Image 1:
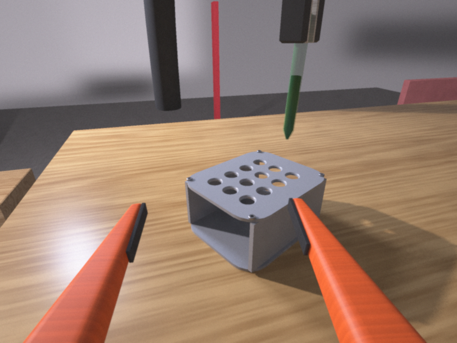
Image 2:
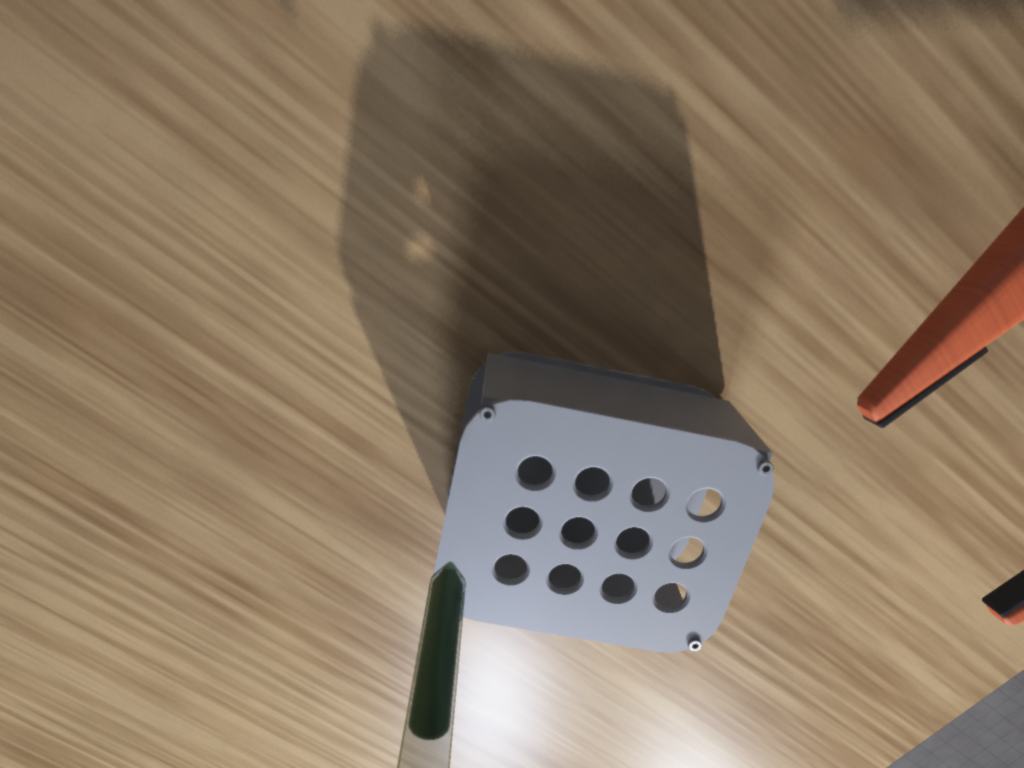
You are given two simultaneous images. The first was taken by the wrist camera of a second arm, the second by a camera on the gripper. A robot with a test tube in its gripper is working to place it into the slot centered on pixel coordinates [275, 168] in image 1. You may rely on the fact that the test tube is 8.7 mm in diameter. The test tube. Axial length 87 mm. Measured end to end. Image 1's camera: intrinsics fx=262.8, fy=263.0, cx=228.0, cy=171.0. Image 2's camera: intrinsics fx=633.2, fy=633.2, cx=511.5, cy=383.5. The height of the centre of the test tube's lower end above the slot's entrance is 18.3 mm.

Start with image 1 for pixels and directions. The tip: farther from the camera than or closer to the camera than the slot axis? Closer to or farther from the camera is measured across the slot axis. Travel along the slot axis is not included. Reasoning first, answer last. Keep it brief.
Image 1: tip at (286, 139), slot at (275, 168)
Image 2: tip at (450, 565), slot at (522, 522)
Let g be the gap along the axis, d the offset away from image 1's camera, and s the offset to the right in image 1
s ≈ 6.9 mm
In image 1 it looks 23.9 mm out along the axis: 0.9 g + 0.44 d - 0.01 s = 23.9
In image 2 it looks -18.5 mm across the axis (right is positive): -0.93 d - 0.37 s = -18.5
Solving: g = 18.2 mm, d = 17.1 mm
Answer: farther

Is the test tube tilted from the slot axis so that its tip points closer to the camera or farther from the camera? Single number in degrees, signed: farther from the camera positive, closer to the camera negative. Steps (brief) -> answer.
If it were straight, the test tube would be seen about 70° from end-on
It's seen about 68° from end-on
Its rear end leans 70 - 68 = 2° closer to the camera, so its tip points farther from the camera
Answer: 2

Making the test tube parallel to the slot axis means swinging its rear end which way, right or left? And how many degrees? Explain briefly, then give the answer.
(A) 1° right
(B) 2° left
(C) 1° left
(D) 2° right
Tip at (286, 139)
50 mm back along its center line: (296, 74)
If it were straight, that would be at (293, 73)
The difference has a component of 2.7 px right
At about 1.44 px/mm, that's 2.7 / 1.44 = 1.9 mm
Its rear end leans asin(1.9 / 50) = 2° that way, so its tip points left
Answer: B

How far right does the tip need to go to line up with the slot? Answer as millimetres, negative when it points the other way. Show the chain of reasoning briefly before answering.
Tip at (286, 139), slot at (275, 168)
Gap along the axis ≈ 18.3 mm
Pushed straight in, it lands at (284, 160)
Its miss has a component of 8.7 px right
Scale that way ≈ 1.26 px/mm
Offset = 8.7 / 1.26 = 6.9 mm
Answer: -6.9
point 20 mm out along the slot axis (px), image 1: (277, 144)
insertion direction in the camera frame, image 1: [0.00, 0.89, 0.45]
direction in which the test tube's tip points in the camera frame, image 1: [-0.03, 0.87, 0.49]
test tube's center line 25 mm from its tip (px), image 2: (441, 633)
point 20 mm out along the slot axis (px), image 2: (523, 568)
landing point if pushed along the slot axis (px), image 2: (456, 524)
